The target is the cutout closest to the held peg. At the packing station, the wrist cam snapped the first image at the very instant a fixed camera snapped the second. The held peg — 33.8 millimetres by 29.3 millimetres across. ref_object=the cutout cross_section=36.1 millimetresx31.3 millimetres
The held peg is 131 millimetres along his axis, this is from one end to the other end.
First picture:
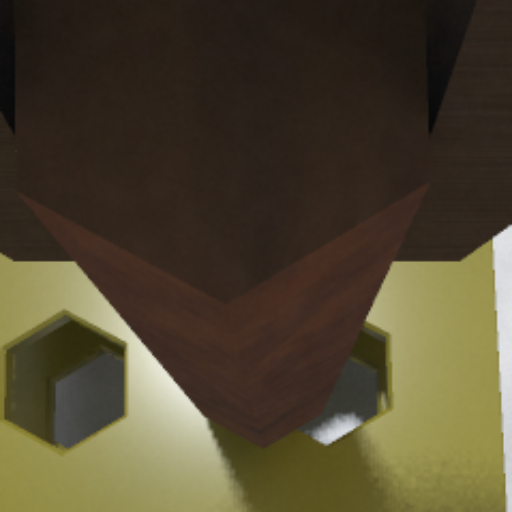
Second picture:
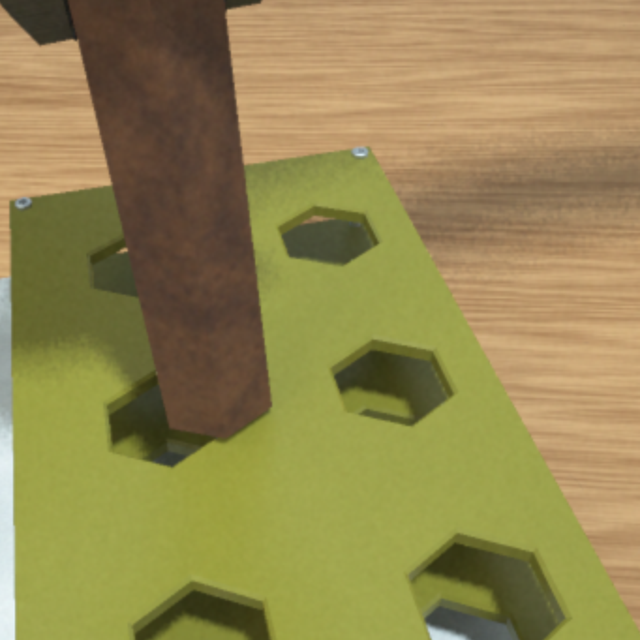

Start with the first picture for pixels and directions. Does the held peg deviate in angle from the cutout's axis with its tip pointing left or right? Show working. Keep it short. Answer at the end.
Tip at (262, 381)
50 mm back along its center line: (255, 334)
If it were straight, that would be at (239, 315)
The difference has a component of 16.1 px right
At about 5.49 px/mm, that's 16.1 / 5.49 = 2.9 mm
Its tail end leans asin(2.9 / 50) = 3° that way, so its tip points left
=> left

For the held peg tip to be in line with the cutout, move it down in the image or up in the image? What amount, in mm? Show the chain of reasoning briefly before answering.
Tip at (262, 381), cutout at (324, 373)
Gap along the axis ≈ 2.1 mm
Pushed straight in, it lands at (262, 383)
Its miss has a component of 9.1 px down in the image
Scale that way ≈ 3.9 px/mm
Offset = 9.1 / 3.9 = 2.3 mm
=> 2.3 mm up

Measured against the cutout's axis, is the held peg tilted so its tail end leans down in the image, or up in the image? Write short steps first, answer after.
Tip at (262, 381)
50 mm back along its center line: (255, 334)
If it were straight, that would be at (239, 315)
The difference has a component of 18.8 px down in the image
At about 5.36 px/mm, that's 18.8 / 5.36 = 3.5 mm
Its tail end leans asin(3.5 / 50) = 4° that way, so its tip points up in the image
=> down

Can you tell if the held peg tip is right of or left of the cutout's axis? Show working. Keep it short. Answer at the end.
Tip at (262, 381), cutout at (324, 373)
Gap along the axis ≈ 2.1 mm
Pushed straight in, it lands at (262, 383)
Its miss has a component of 62.3 px left
Scale that way ≈ 3.98 px/mm
Offset = 62.3 / 3.98 = 15.7 mm
=> left

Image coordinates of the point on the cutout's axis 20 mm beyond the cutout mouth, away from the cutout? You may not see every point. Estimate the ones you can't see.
(325, 351)

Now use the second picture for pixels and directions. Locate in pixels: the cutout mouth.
(163, 416)

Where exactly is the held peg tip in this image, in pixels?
(216, 397)

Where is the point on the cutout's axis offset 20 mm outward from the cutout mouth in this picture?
(155, 366)

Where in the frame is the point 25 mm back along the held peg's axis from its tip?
(203, 329)

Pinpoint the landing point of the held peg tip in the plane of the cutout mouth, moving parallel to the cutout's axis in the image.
(216, 402)

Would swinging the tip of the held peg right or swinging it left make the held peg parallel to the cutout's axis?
left

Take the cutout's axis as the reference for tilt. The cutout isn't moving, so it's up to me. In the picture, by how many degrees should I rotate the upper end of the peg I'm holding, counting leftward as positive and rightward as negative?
-4°

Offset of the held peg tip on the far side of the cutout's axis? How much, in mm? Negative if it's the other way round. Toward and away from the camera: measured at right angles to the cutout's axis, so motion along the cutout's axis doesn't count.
+3.0

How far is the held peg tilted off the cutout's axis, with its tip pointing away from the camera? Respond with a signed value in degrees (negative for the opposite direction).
-4

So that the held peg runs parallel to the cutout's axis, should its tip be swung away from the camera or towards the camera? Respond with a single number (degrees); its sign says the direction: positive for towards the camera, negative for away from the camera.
-4
